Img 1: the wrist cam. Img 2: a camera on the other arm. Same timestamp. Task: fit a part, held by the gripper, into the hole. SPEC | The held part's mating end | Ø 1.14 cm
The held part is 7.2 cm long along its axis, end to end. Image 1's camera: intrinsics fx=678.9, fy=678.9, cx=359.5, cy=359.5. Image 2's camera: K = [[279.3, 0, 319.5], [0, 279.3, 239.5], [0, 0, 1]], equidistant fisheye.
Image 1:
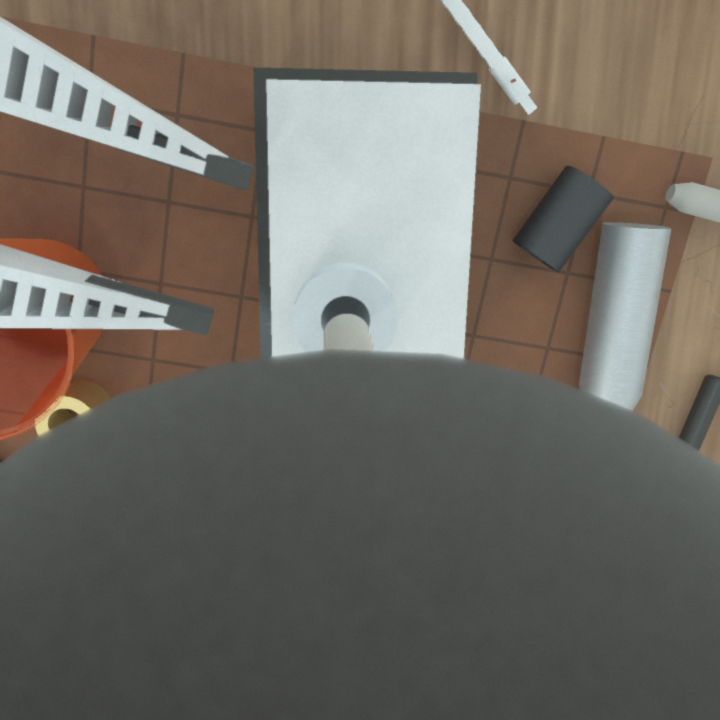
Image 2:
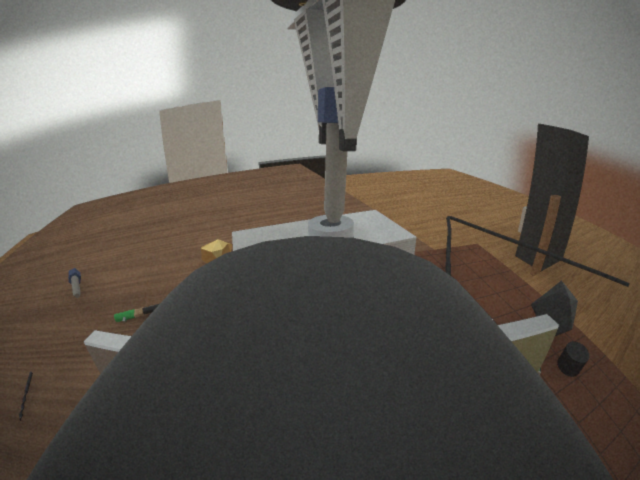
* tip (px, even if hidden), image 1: (345, 327)
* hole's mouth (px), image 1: (345, 320)
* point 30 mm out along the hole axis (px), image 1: (348, 353)
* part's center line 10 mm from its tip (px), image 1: (347, 341)
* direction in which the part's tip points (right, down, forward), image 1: [-0.05, -0.35, 0.93]
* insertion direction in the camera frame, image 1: [-0.04, -0.28, 0.96]
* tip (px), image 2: (333, 220)
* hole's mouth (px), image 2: (330, 222)
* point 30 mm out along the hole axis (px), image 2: (329, 170)
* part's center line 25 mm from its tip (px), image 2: (335, 177)
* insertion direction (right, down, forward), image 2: [0.04, 0.90, 0.43]
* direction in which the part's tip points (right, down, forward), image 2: [-0.03, 0.92, 0.40]
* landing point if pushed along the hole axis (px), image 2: (333, 222)
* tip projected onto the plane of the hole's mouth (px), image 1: (345, 327)

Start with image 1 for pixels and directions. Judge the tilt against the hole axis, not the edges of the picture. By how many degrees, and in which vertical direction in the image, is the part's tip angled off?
4.1° up

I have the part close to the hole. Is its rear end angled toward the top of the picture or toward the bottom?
Bottom

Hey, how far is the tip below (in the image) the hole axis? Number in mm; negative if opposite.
1.8

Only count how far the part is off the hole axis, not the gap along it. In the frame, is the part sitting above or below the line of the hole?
Below

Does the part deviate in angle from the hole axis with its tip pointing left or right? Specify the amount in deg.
0.4° left
